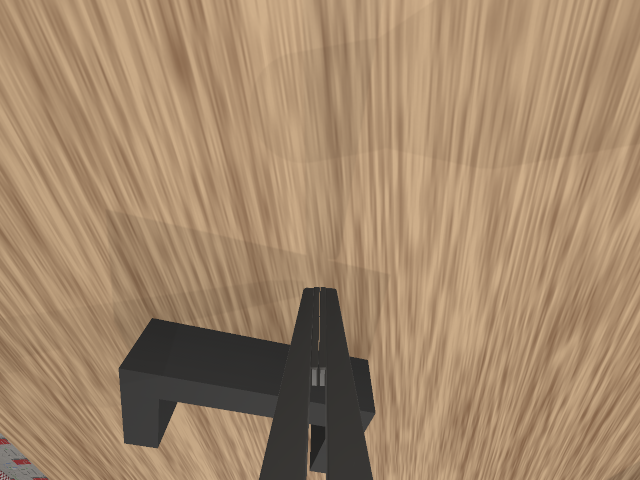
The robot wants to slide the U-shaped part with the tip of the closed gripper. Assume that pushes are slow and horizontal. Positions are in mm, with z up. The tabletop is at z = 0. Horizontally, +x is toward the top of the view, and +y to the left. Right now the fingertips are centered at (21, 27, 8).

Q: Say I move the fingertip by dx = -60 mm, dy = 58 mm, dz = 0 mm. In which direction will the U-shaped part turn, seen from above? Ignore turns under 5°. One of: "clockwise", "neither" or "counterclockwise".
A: counterclockwise
